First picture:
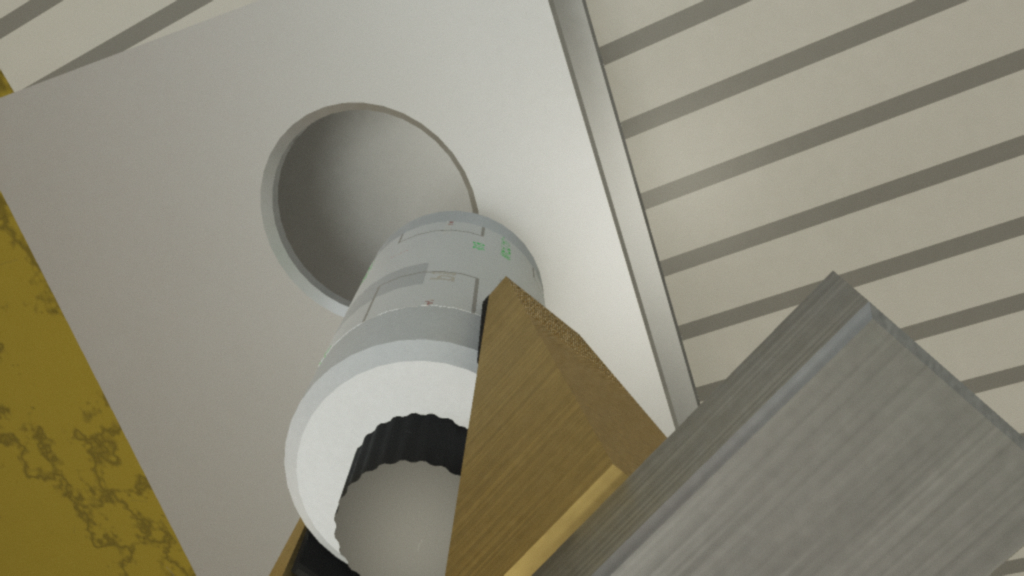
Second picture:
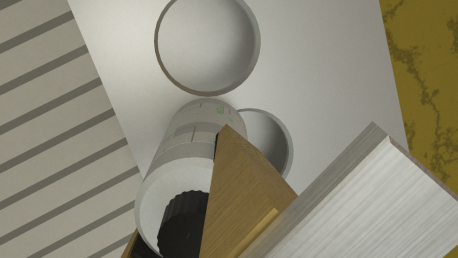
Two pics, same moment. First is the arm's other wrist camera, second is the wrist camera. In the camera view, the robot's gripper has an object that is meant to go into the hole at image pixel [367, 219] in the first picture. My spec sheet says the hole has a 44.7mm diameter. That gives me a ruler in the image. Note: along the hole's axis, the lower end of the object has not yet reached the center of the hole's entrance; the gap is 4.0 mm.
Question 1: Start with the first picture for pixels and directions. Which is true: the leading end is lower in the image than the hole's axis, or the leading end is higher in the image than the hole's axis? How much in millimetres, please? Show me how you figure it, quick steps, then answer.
Leading end at (455, 294), hole at (367, 219)
Gap along the axis ≈ 4.0 mm
Pushed straight in, it lands at (461, 286)
Its miss has a component of 59.9 px toward the bottom of the picture
Scale that way ≈ 4.53 px/mm
Offset = 59.9 / 4.53 = 13.2 mm
Final answer: lower, 13.2 mm

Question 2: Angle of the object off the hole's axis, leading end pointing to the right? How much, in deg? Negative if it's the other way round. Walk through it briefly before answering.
Leading end at (455, 294)
50 mm back along its center line: (436, 397)
If it were straight, that would be at (363, 416)
The difference has a component of 71.4 px to the right
At about 6.24 px/mm, that's 71.4 / 6.24 = 11.4 mm
Its tail end leans asin(11.4 / 50) = 13° that way, so its leading end points to the left
Final answer: -13

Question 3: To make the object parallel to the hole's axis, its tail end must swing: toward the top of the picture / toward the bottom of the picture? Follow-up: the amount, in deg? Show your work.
Leading end at (455, 294)
50 mm back along its center line: (436, 397)
If it were straight, that would be at (363, 416)
The difference has a component of 22.6 px toward the top of the picture
At about 5.72 px/mm, that's 22.6 / 5.72 = 4.0 mm
Its tail end leans asin(4.0 / 50) = 5° that way, so its leading end points toward the bottom of the picture
Final answer: down, 5°
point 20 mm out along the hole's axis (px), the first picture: (327, 251)
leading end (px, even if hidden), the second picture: (207, 134)
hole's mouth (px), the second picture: (247, 157)
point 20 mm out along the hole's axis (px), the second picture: (259, 170)
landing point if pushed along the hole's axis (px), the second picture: (206, 132)

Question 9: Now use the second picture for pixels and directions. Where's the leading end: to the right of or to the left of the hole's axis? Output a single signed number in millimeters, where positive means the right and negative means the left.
-19.9
